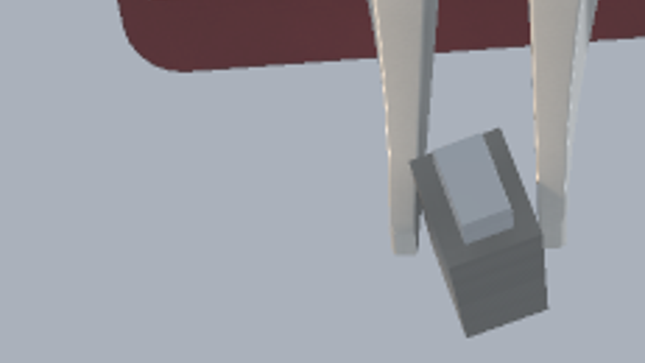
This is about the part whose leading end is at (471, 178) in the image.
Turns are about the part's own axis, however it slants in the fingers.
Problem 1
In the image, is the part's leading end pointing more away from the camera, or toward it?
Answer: Toward
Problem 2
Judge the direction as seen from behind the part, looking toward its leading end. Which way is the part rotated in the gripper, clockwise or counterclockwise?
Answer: Clockwise
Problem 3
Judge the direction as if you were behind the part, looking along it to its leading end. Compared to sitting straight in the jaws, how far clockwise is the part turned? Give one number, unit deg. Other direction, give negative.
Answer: 18
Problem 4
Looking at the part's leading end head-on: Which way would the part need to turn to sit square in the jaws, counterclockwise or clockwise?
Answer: Clockwise
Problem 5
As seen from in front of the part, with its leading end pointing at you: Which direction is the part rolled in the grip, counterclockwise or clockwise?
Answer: Counterclockwise
